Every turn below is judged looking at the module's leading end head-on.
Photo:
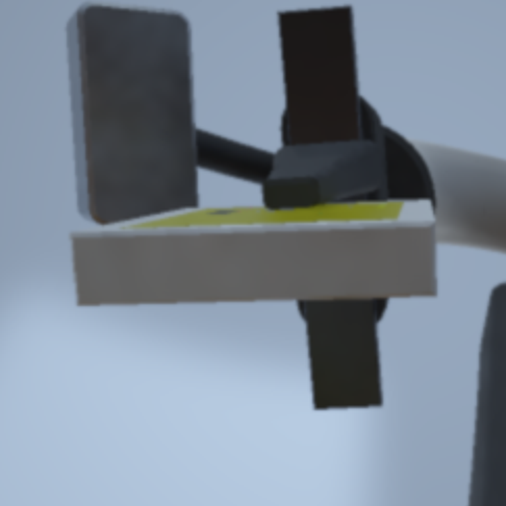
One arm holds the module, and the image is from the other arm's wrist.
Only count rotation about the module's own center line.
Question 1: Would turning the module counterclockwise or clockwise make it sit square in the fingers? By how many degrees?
counterclockwise, 2°
